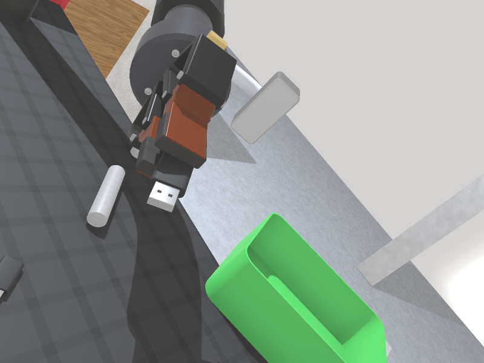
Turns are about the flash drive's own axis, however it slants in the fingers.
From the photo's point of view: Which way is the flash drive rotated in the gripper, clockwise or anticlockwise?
anticlockwise
